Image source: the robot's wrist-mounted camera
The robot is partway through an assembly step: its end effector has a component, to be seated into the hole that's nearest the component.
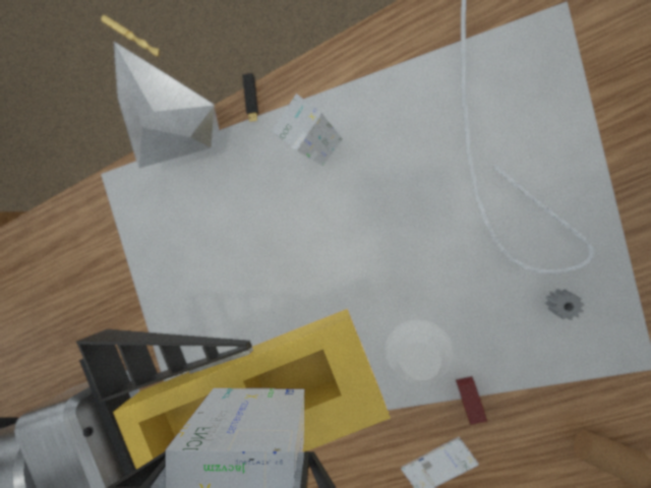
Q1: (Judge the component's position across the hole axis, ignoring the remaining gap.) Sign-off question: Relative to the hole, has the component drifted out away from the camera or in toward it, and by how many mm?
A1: Out away from the camera, 10 mm

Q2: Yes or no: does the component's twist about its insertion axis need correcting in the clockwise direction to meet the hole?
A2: No

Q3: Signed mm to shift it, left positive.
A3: -11 mm
